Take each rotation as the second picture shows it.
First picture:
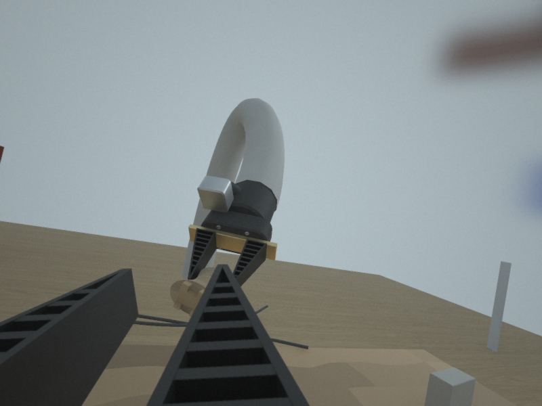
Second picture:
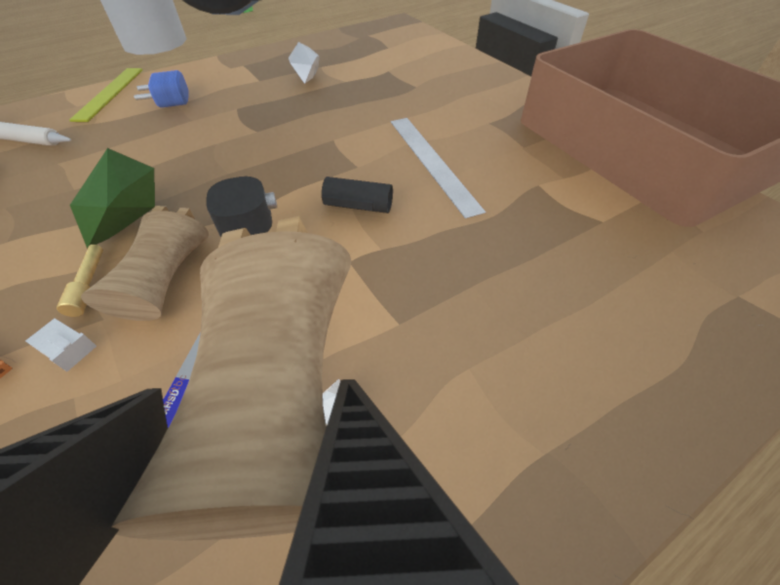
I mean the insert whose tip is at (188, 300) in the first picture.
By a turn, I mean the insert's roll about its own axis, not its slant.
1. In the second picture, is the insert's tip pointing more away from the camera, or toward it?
away
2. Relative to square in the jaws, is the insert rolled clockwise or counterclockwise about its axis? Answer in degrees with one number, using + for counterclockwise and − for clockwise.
12
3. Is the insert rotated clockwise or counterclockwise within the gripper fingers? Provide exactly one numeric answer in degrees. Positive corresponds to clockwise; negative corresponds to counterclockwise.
-12
